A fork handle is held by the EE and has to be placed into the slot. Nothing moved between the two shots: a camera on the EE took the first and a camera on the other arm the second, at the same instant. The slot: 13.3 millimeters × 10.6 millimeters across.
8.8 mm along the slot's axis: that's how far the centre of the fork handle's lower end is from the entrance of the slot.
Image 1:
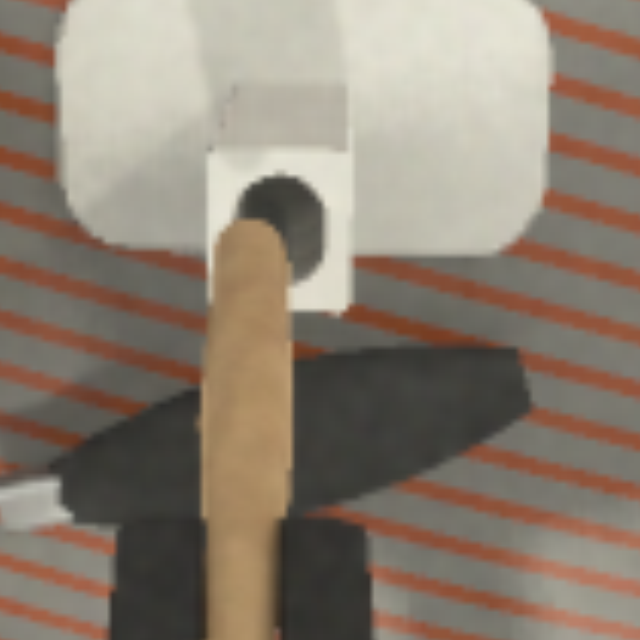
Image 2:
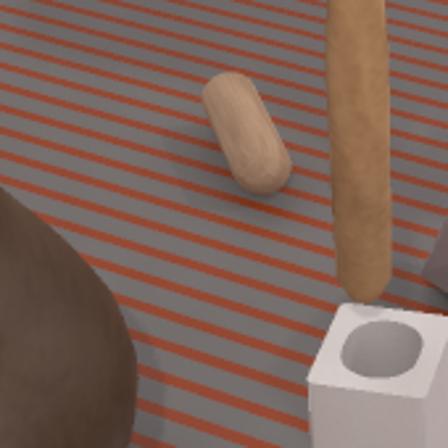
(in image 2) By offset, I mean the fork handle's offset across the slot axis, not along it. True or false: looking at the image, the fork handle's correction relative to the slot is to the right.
True

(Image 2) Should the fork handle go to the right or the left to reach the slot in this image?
The right

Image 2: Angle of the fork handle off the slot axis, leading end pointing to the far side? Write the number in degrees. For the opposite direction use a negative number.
+10

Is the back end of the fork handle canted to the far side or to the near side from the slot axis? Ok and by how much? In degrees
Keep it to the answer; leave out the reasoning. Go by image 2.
Near side, 10°

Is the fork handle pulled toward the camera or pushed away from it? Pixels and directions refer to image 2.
pushed

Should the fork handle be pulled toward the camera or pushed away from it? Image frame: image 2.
pulled

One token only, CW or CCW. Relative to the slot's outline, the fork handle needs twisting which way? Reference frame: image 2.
CW

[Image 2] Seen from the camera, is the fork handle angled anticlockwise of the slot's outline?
Yes

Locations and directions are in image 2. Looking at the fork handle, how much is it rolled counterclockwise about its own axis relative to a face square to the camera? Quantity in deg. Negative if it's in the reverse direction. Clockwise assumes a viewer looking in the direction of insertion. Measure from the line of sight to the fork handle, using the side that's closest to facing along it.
-1

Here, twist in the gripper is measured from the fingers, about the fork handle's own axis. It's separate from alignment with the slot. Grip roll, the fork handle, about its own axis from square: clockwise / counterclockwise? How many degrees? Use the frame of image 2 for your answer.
Counterclockwise, 14°
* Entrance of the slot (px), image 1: (279, 231)
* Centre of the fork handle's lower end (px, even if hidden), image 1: (252, 243)
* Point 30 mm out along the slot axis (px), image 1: (266, 321)
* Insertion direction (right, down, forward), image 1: [0.06, -0.21, 0.98]
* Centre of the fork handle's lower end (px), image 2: (364, 287)
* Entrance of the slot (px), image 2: (382, 348)
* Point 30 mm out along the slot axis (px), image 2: (378, 152)
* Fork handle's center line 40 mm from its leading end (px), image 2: (356, 33)
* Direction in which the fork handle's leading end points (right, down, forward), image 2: [-0.04, 0.63, 0.78]
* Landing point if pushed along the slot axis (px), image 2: (365, 341)
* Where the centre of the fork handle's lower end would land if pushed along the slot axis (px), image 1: (257, 221)
